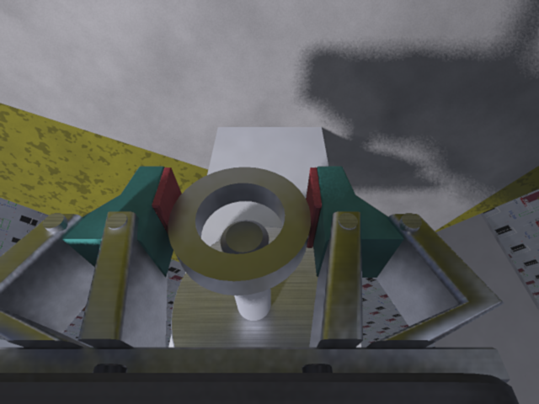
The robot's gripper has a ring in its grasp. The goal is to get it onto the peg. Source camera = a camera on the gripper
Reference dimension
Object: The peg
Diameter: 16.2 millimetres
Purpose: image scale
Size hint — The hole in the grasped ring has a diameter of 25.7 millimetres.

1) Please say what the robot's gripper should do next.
It's lined up and straight, so slide it straight on.
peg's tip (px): (244, 236)
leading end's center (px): (242, 232)
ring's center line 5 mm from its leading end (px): (241, 223)
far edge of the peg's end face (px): (242, 221)
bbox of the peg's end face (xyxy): [225, 221, 262, 252]
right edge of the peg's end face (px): (262, 232)
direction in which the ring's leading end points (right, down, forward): [-0.01, 0.65, 0.76]
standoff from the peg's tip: 3.8 mm
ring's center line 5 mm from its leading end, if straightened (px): (241, 223)
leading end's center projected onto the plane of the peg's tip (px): (243, 239)
